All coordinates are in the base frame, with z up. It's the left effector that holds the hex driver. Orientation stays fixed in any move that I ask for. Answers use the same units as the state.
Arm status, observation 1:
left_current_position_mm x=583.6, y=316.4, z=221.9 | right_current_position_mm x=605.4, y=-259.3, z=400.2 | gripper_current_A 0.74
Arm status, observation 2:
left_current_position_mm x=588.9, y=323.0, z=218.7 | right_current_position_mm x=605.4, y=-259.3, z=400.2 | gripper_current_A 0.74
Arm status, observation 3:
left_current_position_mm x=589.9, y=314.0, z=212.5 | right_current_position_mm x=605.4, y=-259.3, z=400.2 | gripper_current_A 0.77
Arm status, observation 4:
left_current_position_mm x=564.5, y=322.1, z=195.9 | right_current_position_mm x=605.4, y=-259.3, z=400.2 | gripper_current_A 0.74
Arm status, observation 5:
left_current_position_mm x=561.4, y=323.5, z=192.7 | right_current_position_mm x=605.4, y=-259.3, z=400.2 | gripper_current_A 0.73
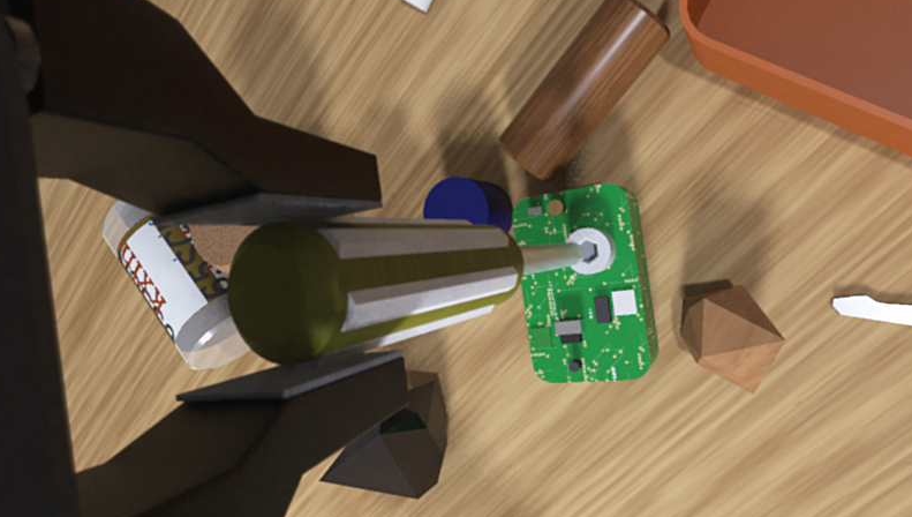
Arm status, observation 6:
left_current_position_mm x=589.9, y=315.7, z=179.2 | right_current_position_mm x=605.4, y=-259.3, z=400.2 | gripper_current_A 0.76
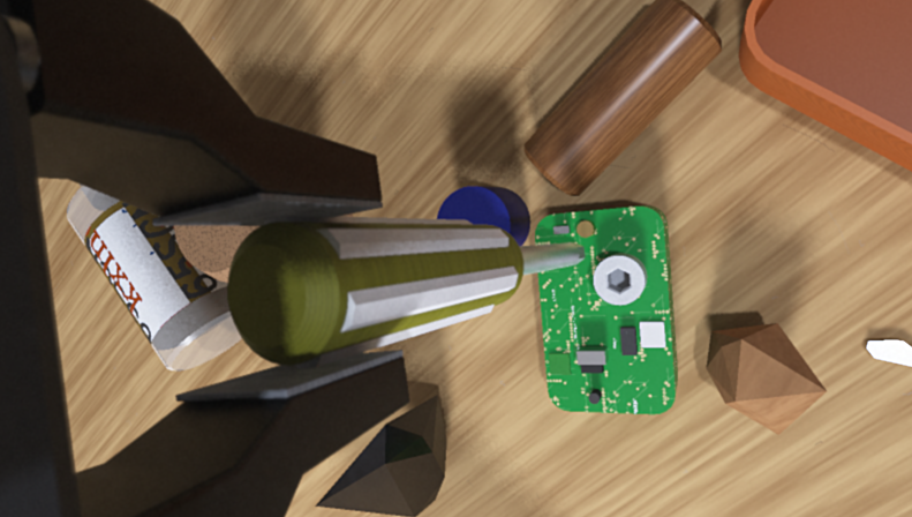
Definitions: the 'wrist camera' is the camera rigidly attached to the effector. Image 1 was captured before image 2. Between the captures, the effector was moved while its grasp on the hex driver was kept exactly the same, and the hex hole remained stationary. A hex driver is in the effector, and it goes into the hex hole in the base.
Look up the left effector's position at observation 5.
x=561.4, y=323.5, z=192.7

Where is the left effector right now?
x=589.9, y=315.7, z=179.2
